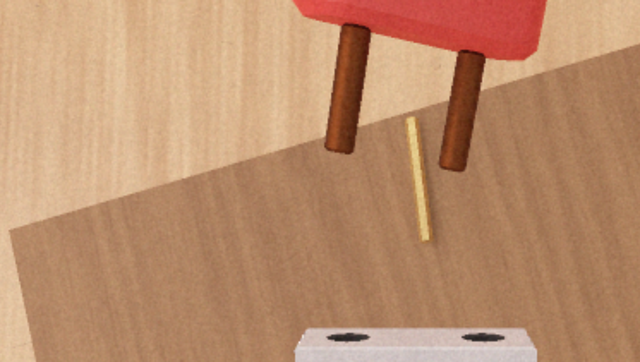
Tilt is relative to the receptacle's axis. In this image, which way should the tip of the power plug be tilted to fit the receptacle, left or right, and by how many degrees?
Right, 10 degrees
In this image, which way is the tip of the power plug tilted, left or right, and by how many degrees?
Left, 10 degrees
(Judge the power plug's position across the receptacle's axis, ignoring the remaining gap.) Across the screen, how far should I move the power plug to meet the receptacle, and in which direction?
3 mm to the right
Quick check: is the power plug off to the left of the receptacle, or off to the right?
It's off to the left.
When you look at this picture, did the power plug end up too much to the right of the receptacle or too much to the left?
left
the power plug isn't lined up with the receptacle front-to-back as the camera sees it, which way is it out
back, away from the camera
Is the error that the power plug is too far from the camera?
Yes
